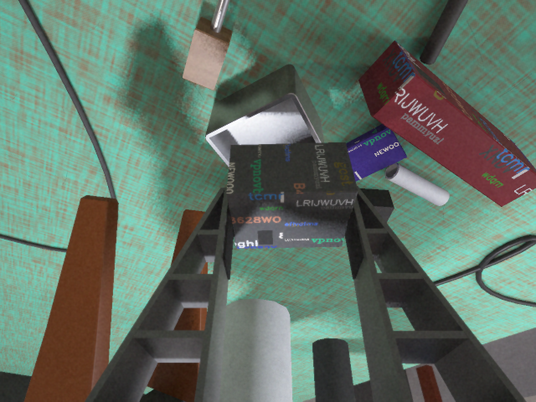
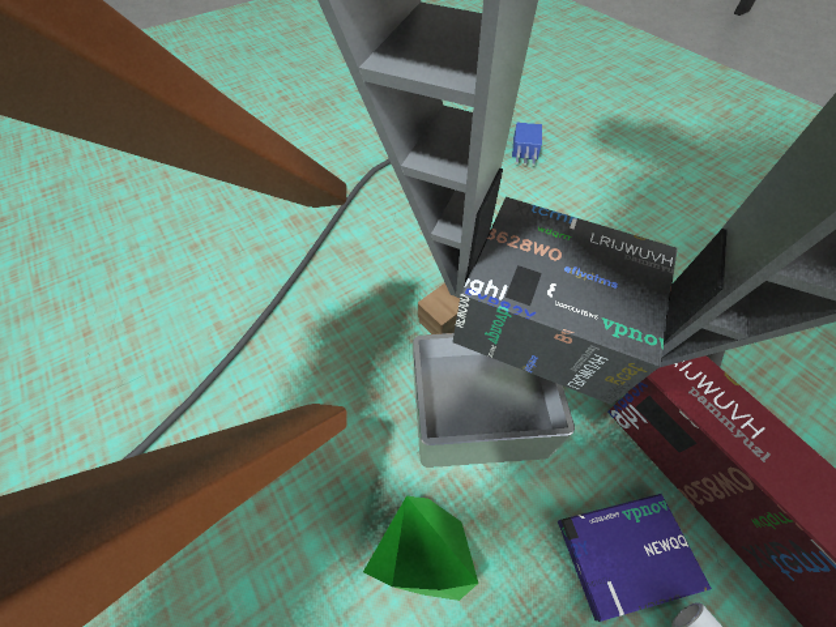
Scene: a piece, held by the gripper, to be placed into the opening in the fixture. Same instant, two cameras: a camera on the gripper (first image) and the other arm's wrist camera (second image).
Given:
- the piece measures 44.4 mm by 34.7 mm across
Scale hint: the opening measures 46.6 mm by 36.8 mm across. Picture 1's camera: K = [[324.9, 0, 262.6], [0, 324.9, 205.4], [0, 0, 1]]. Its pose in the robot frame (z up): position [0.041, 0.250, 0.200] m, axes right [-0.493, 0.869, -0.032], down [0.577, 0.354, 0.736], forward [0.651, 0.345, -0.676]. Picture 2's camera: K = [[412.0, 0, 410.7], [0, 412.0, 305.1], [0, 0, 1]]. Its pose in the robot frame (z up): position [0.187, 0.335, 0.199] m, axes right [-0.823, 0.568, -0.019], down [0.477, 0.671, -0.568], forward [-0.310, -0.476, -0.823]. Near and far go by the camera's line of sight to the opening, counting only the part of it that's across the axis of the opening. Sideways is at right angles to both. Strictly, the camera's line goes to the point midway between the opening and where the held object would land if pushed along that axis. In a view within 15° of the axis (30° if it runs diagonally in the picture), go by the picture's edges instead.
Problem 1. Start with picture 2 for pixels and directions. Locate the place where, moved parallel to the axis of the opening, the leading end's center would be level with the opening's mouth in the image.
(522, 369)
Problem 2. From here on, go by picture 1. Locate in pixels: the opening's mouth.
(266, 146)
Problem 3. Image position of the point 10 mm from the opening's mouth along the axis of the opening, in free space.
(265, 158)
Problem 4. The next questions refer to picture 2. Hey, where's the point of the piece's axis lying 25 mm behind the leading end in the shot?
(571, 272)
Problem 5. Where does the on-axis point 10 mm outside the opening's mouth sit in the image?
(492, 368)
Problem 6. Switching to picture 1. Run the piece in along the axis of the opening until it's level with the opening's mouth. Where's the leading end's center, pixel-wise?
(285, 131)
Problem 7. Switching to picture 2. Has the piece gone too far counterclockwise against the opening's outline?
No
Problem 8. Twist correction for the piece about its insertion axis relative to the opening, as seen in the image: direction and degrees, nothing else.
counterclockwise 28.0°
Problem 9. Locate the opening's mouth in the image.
(488, 380)
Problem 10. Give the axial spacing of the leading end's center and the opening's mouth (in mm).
31.8 mm
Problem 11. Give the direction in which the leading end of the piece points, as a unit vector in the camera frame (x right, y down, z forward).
[0.01, 0.52, 0.86]
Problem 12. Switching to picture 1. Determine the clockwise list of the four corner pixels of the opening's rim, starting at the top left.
(208, 137), (291, 97), (322, 154), (246, 184)
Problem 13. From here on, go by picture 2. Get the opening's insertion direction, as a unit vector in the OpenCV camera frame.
[0.02, 0.57, 0.82]
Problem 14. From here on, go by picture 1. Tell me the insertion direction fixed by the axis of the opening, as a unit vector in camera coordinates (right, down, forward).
[0.03, -0.74, 0.68]
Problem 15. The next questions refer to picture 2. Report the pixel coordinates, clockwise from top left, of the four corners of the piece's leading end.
(491, 256), (629, 302), (608, 403), (454, 342)
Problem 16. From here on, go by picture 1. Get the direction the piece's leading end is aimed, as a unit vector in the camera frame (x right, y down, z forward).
[0.00, -0.77, 0.64]
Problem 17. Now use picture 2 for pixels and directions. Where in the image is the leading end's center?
(544, 322)
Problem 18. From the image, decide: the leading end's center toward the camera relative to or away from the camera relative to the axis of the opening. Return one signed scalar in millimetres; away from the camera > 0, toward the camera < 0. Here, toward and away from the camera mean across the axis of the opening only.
9.3
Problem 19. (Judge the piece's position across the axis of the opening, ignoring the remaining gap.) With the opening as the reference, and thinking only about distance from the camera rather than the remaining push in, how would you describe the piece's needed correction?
Closer to the camera
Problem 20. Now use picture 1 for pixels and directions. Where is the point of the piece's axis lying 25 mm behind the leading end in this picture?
(290, 221)
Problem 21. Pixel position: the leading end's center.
(286, 174)
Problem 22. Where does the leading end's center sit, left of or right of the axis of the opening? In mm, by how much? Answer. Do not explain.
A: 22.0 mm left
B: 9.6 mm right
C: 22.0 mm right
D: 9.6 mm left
B
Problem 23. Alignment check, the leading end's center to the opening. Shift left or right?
left
